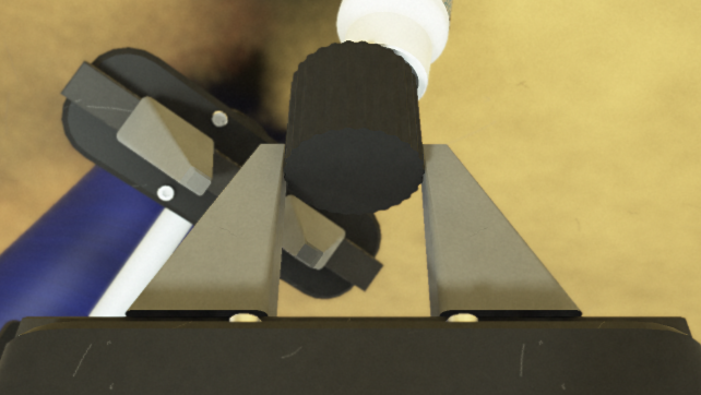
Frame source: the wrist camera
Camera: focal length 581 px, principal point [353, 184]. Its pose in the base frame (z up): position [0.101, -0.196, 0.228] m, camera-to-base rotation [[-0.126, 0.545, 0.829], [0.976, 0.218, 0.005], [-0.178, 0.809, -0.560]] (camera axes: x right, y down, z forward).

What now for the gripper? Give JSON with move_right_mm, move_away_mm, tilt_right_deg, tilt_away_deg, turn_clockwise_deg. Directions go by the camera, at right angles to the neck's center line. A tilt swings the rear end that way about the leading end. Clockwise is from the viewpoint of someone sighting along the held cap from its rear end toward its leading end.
{"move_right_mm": 5.8, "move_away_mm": -1.2, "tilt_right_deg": -10, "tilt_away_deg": 4, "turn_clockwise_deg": 0}
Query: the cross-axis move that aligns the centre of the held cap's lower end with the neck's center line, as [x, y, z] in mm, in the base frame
[-1.1, 5.9, 0.0]
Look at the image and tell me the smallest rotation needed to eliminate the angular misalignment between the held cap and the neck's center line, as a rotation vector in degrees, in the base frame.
[10, 4, 0]
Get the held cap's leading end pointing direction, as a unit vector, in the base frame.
[0.06, -0.17, -0.98]
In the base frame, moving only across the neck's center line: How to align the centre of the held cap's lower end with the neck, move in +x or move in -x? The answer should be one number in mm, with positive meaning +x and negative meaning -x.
-1
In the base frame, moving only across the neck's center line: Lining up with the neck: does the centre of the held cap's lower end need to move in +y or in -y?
+y
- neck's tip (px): [381, 80]
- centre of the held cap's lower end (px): [353, 90]
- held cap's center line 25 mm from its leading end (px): [354, 172]
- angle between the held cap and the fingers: 0.0°
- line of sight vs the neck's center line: 45.5°
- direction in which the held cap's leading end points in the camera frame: [0.00, -0.80, 0.60]
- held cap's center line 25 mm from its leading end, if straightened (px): [333, 173]
